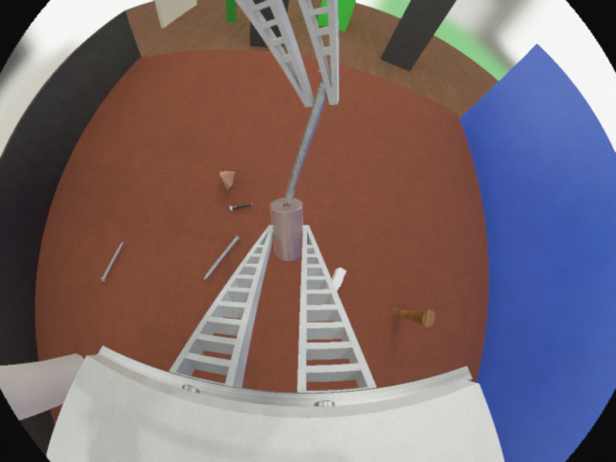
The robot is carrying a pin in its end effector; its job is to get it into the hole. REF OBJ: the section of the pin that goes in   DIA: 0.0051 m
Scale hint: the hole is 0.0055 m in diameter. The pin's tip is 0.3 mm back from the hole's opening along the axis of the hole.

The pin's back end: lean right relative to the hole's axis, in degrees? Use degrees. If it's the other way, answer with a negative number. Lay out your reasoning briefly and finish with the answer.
Leading end at [286, 203]
50 mm back along its center line: [311, 124]
If it were straight, that would be at [283, 119]
The difference has a component of 27.7 px right
At about 1.97 px/mm, that's 27.7 / 1.97 = 14.1 mm
Its back end leans asin(14.1 / 50) = 16° that way, so its leading end points left
Final answer: 16
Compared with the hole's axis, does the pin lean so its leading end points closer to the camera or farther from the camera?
farther
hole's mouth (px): [286, 204]
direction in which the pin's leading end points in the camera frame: [-0.30, 0.72, 0.62]
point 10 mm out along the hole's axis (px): [285, 188]
